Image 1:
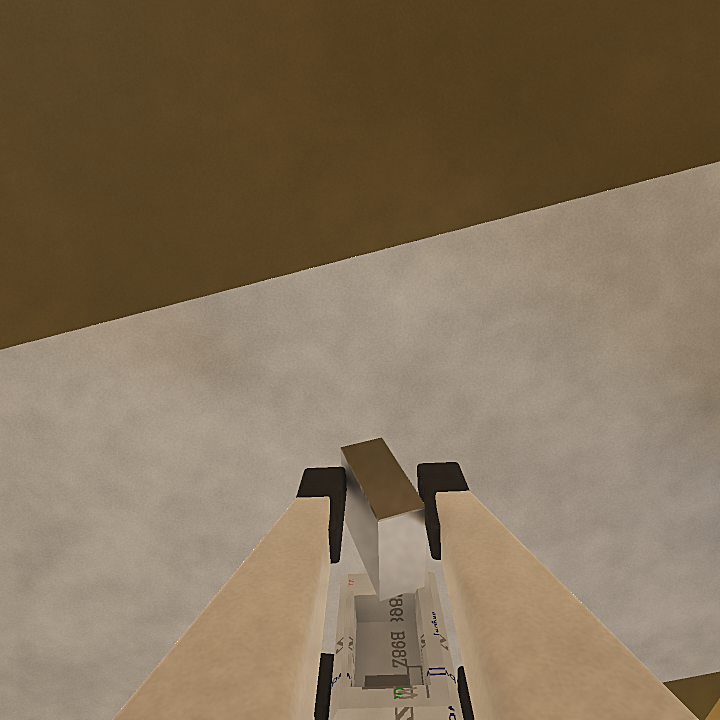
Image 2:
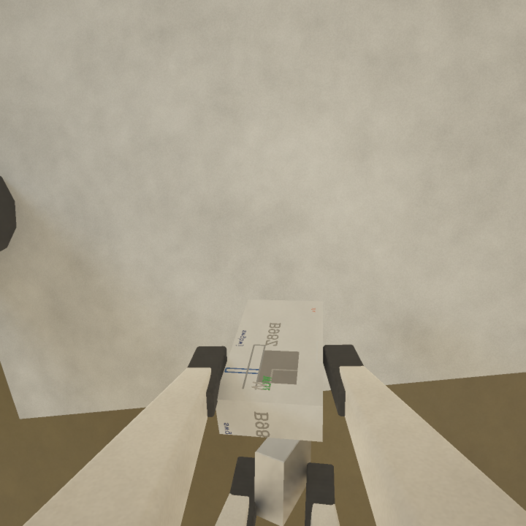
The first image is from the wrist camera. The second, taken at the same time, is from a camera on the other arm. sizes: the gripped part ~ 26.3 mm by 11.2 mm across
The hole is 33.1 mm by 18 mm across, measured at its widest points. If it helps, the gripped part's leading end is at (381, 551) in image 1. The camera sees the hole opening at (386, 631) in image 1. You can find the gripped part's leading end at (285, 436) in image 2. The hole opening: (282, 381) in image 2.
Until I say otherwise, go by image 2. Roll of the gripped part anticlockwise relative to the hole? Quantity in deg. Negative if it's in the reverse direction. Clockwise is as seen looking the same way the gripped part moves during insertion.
20
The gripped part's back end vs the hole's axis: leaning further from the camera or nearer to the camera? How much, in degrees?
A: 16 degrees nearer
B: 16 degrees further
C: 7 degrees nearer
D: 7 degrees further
A
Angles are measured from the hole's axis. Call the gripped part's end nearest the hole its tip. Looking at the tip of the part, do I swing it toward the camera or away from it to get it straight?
Toward
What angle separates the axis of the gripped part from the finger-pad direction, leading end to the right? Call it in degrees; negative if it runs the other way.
1
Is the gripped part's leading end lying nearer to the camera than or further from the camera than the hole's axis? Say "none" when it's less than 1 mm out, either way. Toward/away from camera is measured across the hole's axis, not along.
Nearer
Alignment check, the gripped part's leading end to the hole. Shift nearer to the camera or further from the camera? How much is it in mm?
Further, 1.9 mm
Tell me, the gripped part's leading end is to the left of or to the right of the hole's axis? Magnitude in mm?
Left, 0.1 mm
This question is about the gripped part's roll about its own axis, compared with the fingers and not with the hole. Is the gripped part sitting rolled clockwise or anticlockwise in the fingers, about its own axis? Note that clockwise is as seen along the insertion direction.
Anticlockwise
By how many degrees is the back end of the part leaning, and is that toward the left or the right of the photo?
4°, toward the left.
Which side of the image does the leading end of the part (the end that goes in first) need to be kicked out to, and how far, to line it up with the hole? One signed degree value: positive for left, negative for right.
4°
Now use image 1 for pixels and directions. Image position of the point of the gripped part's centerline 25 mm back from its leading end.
(380, 475)
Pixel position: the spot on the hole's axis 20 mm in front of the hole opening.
(383, 565)
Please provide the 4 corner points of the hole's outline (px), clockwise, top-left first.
(354, 592), (414, 590), (426, 681), (350, 684)
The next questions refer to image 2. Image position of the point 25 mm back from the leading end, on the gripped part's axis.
(284, 495)
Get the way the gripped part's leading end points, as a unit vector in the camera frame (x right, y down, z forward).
[0.01, -0.99, -0.16]
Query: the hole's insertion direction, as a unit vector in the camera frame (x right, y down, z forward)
[-0.06, -0.90, -0.43]
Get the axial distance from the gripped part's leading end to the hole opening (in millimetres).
25.0 mm
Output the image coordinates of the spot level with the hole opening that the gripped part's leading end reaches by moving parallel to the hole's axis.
(282, 385)
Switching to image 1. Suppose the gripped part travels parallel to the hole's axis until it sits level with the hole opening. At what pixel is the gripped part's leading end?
(386, 637)
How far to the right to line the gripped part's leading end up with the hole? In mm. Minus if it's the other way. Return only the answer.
0.2
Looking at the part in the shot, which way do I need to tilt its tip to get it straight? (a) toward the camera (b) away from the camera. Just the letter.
a
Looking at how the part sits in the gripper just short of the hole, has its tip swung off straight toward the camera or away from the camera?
Its tip has swung 16° away from the camera.
